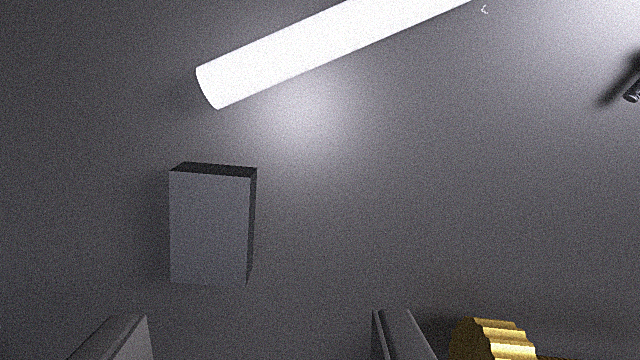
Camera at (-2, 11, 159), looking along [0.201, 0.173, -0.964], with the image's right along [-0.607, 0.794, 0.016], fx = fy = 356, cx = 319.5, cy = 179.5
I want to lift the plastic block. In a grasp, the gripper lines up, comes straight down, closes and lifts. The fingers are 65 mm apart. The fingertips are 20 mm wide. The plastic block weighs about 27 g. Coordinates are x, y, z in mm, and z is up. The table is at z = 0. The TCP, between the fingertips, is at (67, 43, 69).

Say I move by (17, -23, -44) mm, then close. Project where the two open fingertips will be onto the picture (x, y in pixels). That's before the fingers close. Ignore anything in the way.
(128, 268) and (286, 265)

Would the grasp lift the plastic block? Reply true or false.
false

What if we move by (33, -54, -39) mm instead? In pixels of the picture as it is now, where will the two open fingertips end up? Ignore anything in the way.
(33, 261) and (198, 257)

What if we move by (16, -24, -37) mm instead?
(119, 272) and (284, 269)

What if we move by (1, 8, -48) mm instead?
(217, 274) and (368, 271)

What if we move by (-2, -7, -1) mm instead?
(134, 322) and (355, 318)
